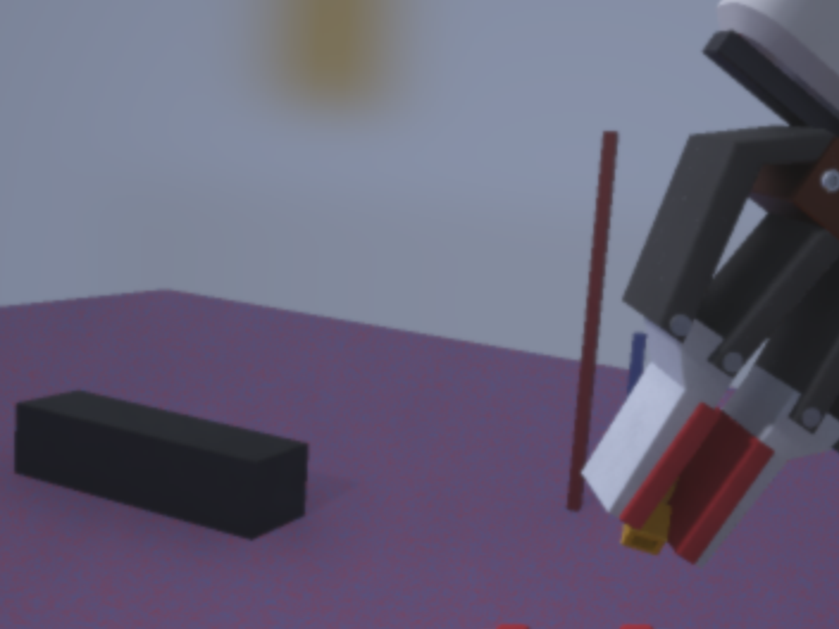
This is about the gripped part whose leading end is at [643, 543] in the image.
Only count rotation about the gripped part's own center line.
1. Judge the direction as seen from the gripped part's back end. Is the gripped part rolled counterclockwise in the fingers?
No

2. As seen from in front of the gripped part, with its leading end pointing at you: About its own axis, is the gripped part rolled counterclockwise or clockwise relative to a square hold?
Counterclockwise
